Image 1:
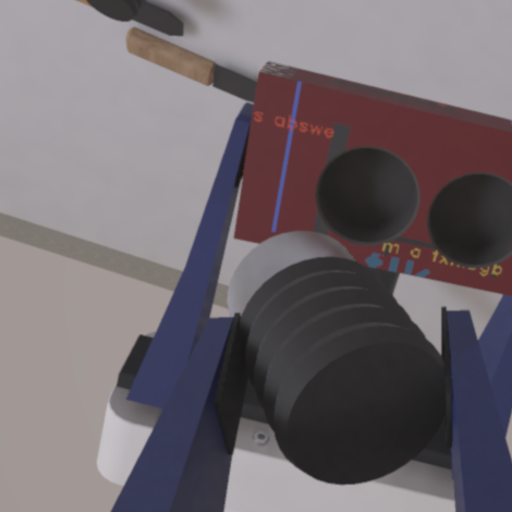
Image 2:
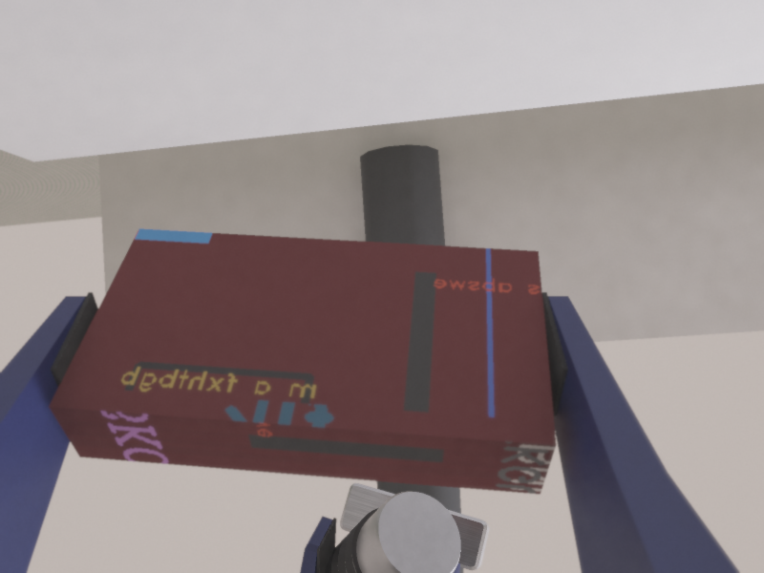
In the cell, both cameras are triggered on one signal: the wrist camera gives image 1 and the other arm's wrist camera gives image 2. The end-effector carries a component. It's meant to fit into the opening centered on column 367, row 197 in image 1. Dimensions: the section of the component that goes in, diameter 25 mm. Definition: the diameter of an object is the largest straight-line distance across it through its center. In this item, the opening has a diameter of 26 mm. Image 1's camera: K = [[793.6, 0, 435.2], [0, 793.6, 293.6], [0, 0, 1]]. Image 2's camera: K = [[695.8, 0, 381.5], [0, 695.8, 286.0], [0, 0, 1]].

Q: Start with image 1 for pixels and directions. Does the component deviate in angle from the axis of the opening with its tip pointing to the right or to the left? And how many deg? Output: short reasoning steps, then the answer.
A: Tip at (293, 289)
30 mm back along its center line: (347, 378)
If it were straight, that would be at (271, 373)
The difference has a component of 75.9 px to the right
At about 6.53 px/mm, that's 75.9 / 6.53 = 11.6 mm
Its tail end leans asin(11.6 / 30) = 23° that way, so its tip points to the left
Answer: 23° left

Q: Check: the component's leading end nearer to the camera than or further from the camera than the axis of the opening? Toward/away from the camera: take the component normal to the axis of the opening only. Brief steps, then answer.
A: Image 1: tip at (293, 289), opening at (367, 197)
Image 2: tip at (420, 535), opening at (366, 389)
Let g be the gap along the axis, d the offset away from image 1's camera, and s the offset to the right in image 1
s ≈ -12.4 mm
In image 1 it looks 18.4 mm out along the axis: 0.32 g + 0.94 d + 0.09 s = 18.4
In image 2 it looks 38.4 mm out along the axis: 0.58 g + 0.8 d - 0.14 s = 38.4
Solving: g = 65.2 mm, d = -1.4 mm
Answer: Nearer

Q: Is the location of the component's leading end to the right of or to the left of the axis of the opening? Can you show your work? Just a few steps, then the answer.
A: Tip at (293, 289), opening at (367, 197)
Gap along the axis ≈ 64.6 mm
Pushed straight in, it lands at (321, 183)
Its miss has a component of 48.1 px to the left
Scale that way ≈ 3.87 px/mm
Offset = 48.1 / 3.87 = 12.4 mm
Answer: Left
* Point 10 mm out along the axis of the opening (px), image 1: (366, 210)
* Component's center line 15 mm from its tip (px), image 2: (397, 554)
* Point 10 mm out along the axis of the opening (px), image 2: (367, 418)
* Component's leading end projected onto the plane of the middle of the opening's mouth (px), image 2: (430, 390)

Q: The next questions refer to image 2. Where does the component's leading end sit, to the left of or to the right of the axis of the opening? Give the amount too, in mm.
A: 12.5 mm right

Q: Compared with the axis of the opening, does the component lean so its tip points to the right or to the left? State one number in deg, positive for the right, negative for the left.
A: 23

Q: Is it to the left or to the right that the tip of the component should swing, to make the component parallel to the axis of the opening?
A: Left
